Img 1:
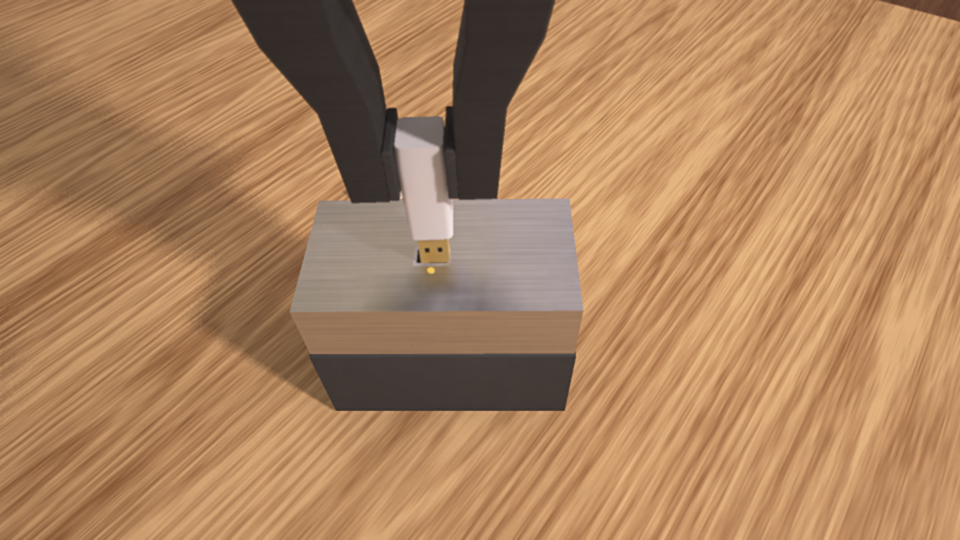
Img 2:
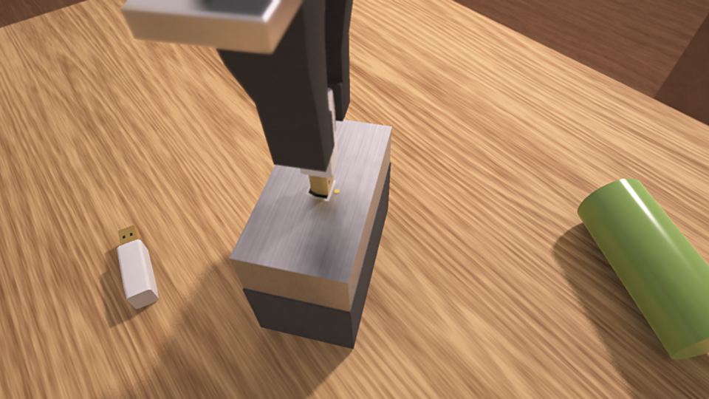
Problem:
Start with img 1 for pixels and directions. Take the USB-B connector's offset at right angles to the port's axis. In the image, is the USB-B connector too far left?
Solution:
No
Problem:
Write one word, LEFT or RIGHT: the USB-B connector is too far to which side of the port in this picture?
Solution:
RIGHT
